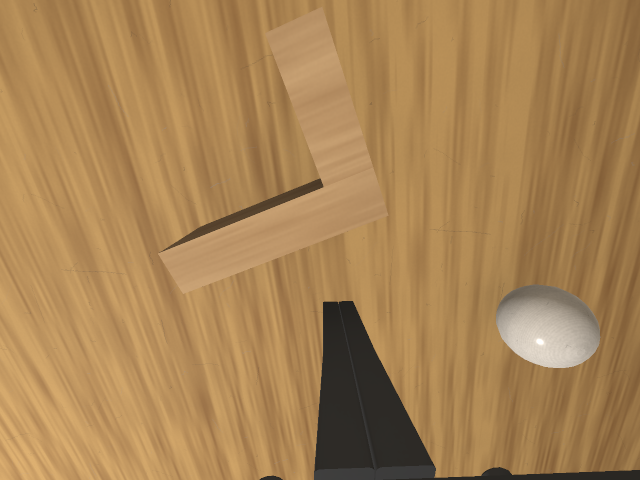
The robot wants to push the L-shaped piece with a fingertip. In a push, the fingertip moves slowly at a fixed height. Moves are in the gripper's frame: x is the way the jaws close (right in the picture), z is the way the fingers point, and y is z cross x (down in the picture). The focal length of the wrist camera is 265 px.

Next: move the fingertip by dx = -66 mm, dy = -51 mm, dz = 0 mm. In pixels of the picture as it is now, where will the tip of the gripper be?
(166, 204)

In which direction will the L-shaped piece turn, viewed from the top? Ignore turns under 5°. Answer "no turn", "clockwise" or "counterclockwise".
clockwise
